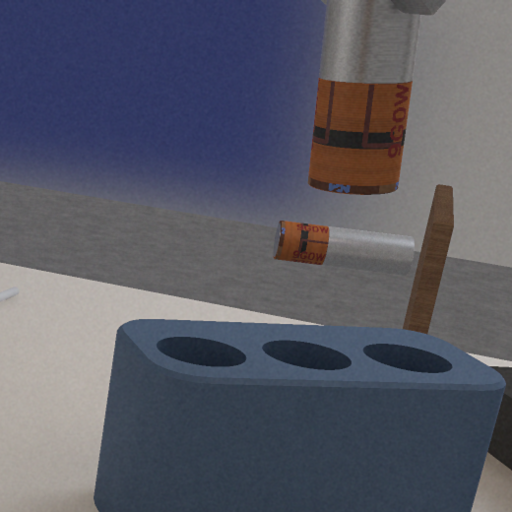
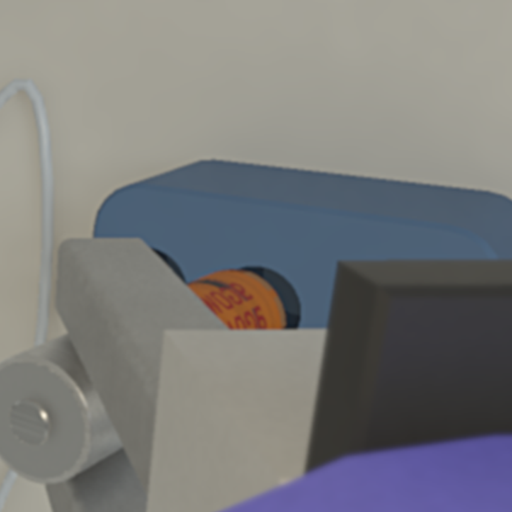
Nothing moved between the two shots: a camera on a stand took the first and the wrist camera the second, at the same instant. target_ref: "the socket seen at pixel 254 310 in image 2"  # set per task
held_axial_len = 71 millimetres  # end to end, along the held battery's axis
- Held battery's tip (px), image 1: (352, 186)
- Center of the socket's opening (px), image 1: (306, 354)
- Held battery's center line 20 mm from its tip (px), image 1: (362, 102)
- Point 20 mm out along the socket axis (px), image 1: (322, 275)
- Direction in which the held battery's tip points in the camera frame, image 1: [0.00, 0.93, 0.37]
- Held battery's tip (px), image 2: (234, 320)
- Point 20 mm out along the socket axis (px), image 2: (224, 331)
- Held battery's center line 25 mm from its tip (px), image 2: (173, 350)
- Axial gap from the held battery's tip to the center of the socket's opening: 40.1 mm
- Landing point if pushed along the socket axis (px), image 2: (296, 278)
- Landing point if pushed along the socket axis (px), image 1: (319, 343)
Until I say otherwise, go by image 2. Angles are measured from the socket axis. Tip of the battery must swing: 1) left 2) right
1
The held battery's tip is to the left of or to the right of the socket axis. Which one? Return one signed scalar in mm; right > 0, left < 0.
8.3
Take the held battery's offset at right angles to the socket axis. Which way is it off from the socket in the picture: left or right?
Right
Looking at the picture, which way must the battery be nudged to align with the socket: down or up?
Down
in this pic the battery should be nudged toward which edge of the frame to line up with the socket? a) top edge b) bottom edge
b
